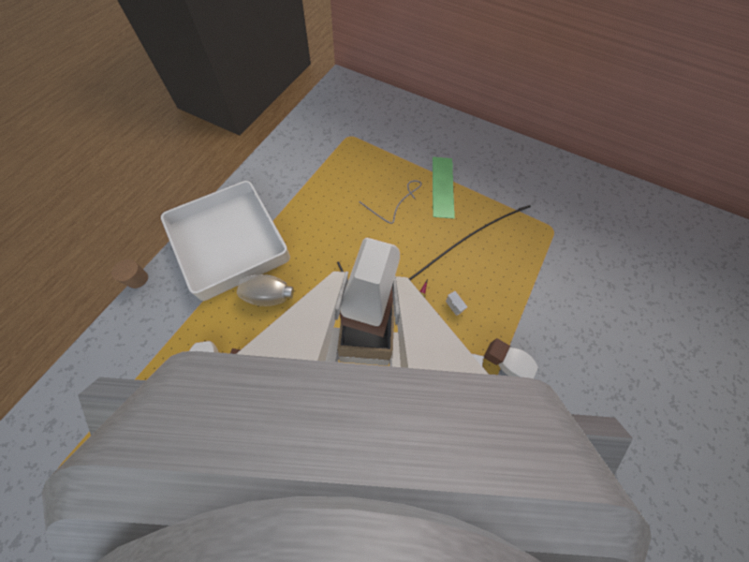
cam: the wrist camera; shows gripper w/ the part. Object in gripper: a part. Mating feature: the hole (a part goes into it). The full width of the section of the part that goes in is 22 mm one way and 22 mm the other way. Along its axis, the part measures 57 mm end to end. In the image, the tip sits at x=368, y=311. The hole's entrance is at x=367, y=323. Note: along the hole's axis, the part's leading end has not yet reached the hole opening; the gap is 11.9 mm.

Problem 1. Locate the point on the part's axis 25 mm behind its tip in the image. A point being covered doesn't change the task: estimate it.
x=369, y=293
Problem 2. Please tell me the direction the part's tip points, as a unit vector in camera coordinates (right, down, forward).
[-0.05, 0.41, 0.91]
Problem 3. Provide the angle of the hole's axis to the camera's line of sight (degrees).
22
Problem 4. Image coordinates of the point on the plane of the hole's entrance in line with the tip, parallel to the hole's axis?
x=367, y=320
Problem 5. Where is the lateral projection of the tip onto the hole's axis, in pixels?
x=368, y=315
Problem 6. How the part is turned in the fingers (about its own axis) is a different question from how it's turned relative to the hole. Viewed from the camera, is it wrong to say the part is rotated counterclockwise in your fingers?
Yes
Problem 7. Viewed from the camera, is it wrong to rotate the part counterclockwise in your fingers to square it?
No
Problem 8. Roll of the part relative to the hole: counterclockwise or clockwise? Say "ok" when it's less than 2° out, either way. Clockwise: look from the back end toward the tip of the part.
Clockwise
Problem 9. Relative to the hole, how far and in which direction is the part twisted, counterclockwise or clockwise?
It's twisted 12° clockwise.
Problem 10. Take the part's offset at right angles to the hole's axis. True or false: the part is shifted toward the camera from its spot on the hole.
False
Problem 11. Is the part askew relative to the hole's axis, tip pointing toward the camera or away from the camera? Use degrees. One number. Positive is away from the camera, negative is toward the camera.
+5
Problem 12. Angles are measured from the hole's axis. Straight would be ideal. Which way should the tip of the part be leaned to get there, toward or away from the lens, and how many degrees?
Toward the lens, 5°
